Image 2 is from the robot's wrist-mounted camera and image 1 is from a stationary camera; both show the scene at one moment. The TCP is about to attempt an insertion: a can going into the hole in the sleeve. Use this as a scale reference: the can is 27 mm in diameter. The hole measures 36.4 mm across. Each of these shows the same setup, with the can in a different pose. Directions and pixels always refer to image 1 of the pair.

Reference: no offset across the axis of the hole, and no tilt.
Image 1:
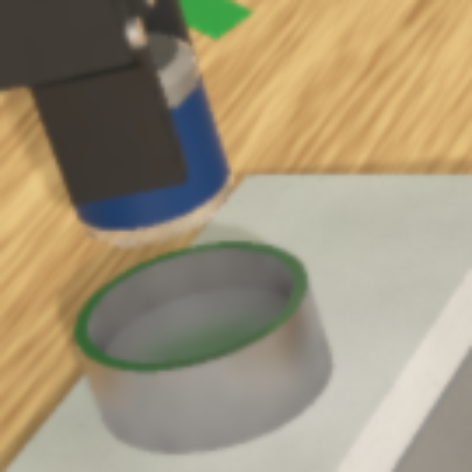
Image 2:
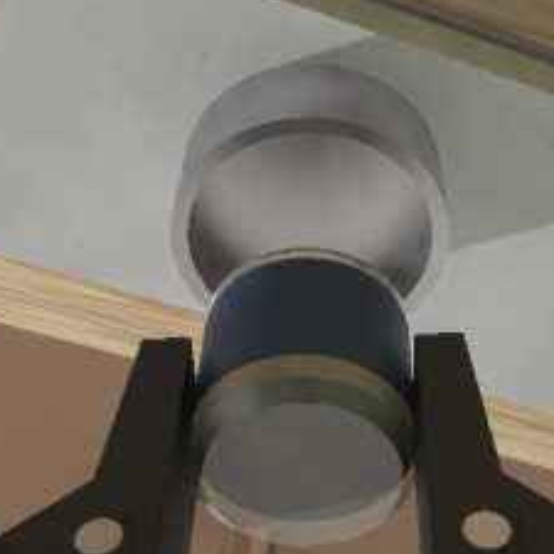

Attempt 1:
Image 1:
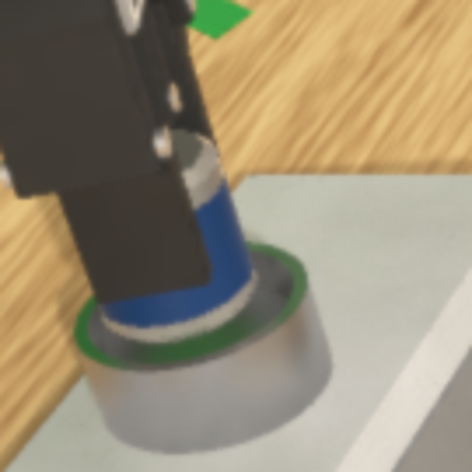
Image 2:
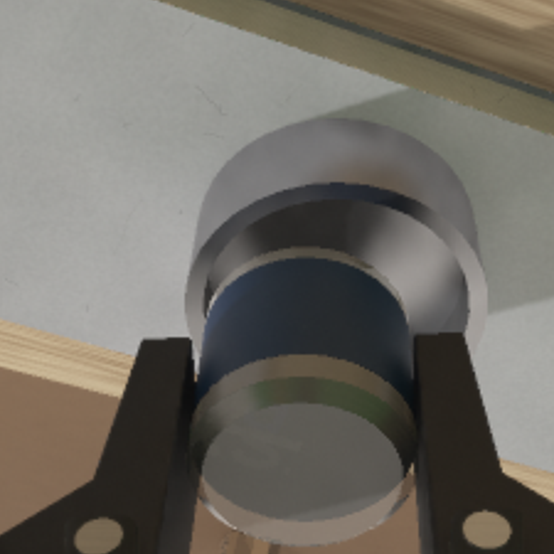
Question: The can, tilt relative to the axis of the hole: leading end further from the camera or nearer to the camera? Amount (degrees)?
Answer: 0 deg
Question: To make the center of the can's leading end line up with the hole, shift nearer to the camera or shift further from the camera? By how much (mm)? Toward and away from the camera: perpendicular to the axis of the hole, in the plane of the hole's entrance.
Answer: 3.7 mm further
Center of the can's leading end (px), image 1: (181, 305)

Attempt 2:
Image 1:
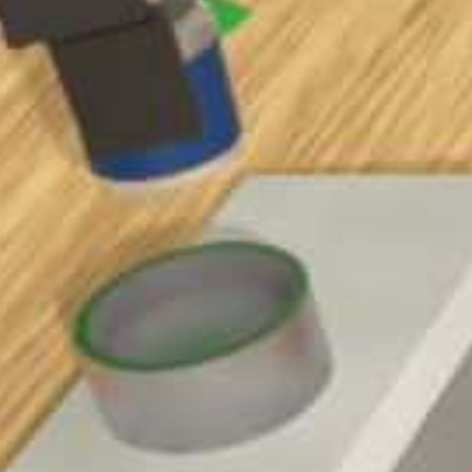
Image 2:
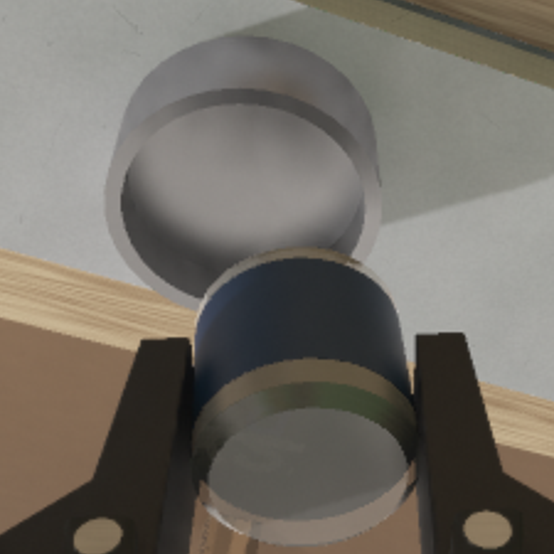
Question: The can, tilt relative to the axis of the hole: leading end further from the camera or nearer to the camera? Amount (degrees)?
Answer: 3 deg nearer
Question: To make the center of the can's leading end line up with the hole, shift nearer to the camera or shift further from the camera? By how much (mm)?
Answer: 7.3 mm nearer
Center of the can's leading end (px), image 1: (170, 168)
